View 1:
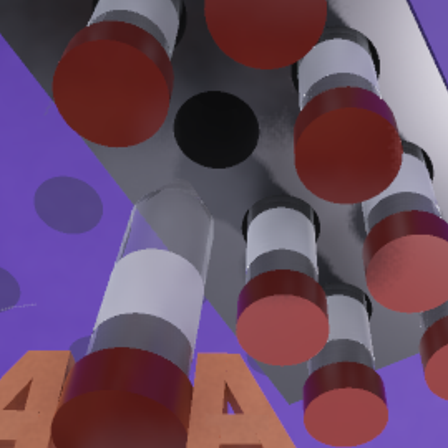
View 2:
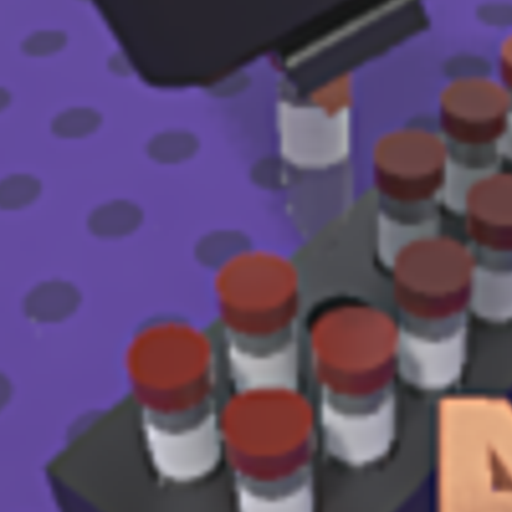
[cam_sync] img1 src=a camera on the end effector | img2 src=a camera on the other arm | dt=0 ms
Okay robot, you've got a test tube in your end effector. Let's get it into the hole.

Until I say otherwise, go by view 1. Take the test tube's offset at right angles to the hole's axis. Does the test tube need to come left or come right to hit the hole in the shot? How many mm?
Right, 4.3 mm
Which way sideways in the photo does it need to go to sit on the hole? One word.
right
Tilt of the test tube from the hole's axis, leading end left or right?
Right
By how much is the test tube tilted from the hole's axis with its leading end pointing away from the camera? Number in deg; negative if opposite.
-1
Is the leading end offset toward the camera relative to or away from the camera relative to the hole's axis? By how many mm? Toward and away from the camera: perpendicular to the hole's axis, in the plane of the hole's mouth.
Away, 2.4 mm
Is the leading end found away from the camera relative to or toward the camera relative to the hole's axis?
Away
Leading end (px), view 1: (181, 186)
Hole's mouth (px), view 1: (216, 131)
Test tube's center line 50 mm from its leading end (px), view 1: (125, 418)
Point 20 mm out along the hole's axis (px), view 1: (209, 191)
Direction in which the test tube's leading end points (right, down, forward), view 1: [0.01, -0.62, 0.78]
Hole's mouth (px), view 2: (340, 320)
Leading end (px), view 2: (322, 251)
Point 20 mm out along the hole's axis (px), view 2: (338, 250)
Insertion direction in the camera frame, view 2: [0.00, 0.68, 0.73]
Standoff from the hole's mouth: 16.0 mm
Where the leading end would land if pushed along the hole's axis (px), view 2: (325, 307)
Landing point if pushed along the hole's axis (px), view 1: (189, 139)
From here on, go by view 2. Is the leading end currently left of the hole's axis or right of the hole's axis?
Left
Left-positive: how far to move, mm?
-3.1 mm
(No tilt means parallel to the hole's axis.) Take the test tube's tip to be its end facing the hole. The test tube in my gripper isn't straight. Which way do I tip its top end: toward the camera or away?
Toward the camera.
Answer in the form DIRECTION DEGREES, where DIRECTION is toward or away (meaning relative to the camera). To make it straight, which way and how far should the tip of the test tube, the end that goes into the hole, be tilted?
away 2
